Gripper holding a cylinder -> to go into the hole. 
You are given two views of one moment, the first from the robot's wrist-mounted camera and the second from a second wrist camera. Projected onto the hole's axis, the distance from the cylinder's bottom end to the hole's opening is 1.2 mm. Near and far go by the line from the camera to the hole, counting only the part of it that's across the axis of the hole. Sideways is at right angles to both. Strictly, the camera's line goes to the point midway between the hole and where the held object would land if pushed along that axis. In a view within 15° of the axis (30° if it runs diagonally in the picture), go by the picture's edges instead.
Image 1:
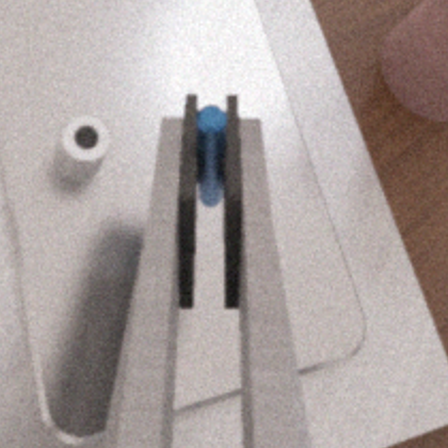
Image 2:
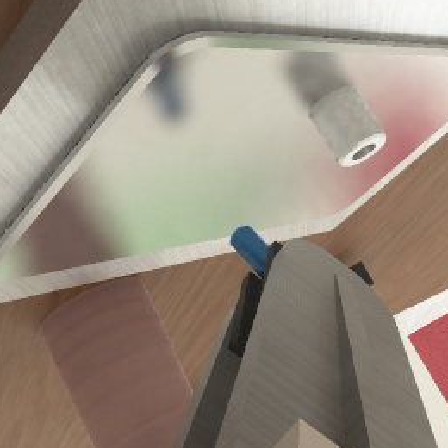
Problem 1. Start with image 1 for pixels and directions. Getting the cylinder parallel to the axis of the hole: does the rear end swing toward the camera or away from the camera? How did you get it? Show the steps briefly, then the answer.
Leading end at (210, 196)
30 mm back along its center line: (211, 131)
If it were straight, that would be at (267, 128)
The difference has a component of 28.8 px toward the camera
At about 6.53 px/mm, that's 28.8 / 6.53 = 4.4 mm
Its rear end leans asin(4.4 / 30) = 8° that way, so its leading end points away from the camera
Answer: Away
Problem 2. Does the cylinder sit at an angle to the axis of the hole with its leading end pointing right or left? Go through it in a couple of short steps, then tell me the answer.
Leading end at (210, 196)
30 mm back along its center line: (211, 131)
If it were straight, that would be at (267, 128)
The difference has a component of 47.2 px left
At about 7.29 px/mm, that's 47.2 / 7.29 = 6.5 mm
Its rear end leans asin(6.5 / 30) = 13° that way, so its leading end points right
Answer: Right
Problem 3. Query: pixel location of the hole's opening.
(86, 137)
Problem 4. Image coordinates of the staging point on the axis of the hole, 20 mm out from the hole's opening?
(106, 88)
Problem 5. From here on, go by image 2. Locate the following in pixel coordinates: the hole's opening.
(363, 152)
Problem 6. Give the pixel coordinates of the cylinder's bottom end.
(238, 232)
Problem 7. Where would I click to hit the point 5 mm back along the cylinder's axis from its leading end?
(258, 255)
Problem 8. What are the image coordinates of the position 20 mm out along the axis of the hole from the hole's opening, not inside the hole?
(433, 262)
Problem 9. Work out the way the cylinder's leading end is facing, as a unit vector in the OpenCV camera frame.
[-0.65, -0.62, 0.44]
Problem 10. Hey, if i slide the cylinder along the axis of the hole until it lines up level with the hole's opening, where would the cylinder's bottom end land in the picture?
(234, 226)
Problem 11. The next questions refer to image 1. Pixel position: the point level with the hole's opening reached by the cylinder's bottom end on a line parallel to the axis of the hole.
(208, 198)
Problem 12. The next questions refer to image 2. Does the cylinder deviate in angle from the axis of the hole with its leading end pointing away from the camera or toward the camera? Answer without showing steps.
Away
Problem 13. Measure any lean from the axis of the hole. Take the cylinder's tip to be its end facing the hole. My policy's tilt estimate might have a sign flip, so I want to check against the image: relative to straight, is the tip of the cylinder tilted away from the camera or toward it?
The tip is tilted away from the camera.
